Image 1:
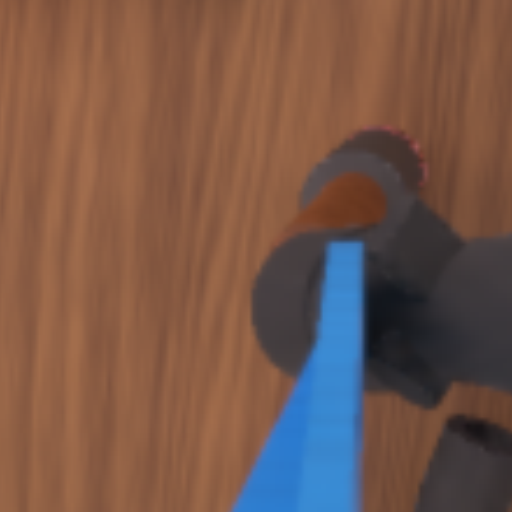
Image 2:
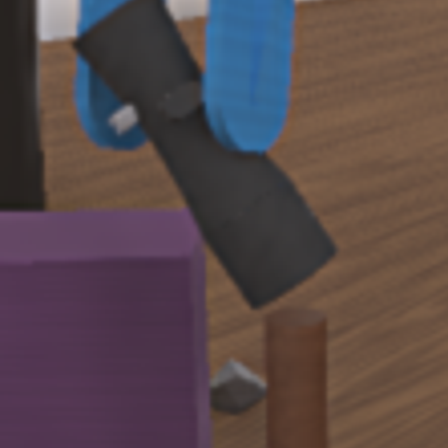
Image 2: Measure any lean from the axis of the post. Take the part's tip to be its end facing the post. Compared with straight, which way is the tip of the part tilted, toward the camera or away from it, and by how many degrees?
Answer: Toward the camera, 8.5°
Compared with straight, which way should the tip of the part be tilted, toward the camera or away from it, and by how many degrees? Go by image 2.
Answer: Away from the camera, 8.5°
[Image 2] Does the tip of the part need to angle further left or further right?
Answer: Further left
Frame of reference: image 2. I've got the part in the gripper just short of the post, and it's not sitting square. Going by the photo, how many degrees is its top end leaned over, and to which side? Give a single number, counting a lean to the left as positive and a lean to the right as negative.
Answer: 33.4°
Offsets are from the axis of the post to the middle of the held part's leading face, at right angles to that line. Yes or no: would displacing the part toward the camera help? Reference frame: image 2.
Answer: Yes
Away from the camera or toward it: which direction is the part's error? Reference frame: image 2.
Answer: Away from the camera.
